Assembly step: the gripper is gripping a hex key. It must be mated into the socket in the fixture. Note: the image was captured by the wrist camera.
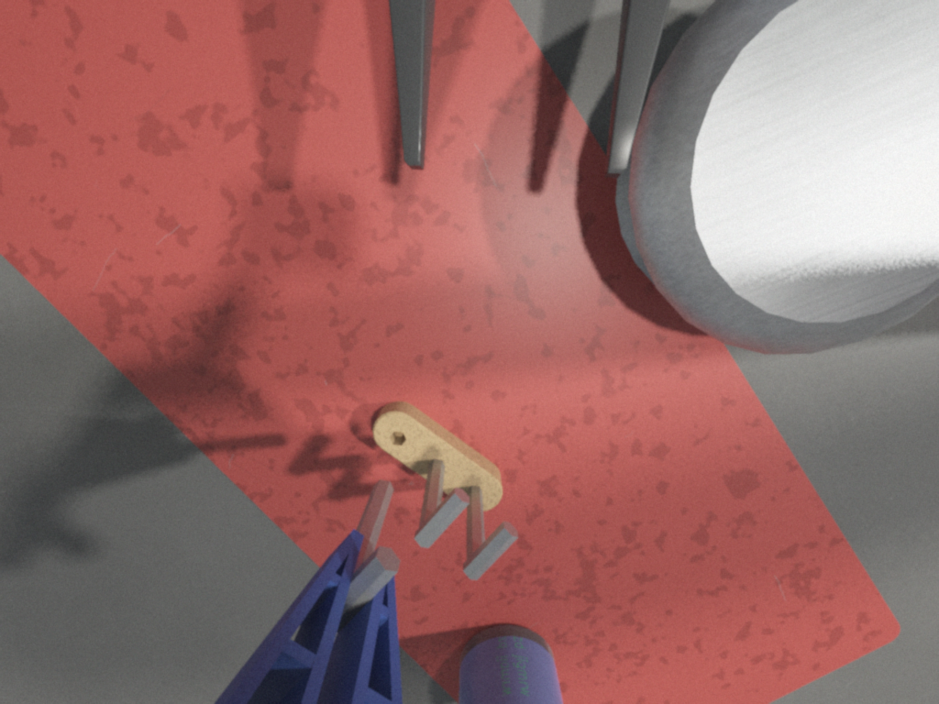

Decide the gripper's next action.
Move the hex key 0.8 mm to the left and 0.6 mm nearer to the camera. Then guide it straight in.
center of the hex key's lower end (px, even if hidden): (383,487)
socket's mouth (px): (397,438)
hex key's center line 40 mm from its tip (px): (356,563)
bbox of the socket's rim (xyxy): [389, 431, 406, 445]
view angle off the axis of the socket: 27°
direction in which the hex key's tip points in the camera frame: [0.01, -0.25, 0.97]
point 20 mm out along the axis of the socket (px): (390,460)
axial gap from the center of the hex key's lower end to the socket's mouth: 38.6 mm
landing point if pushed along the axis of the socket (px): (399,440)
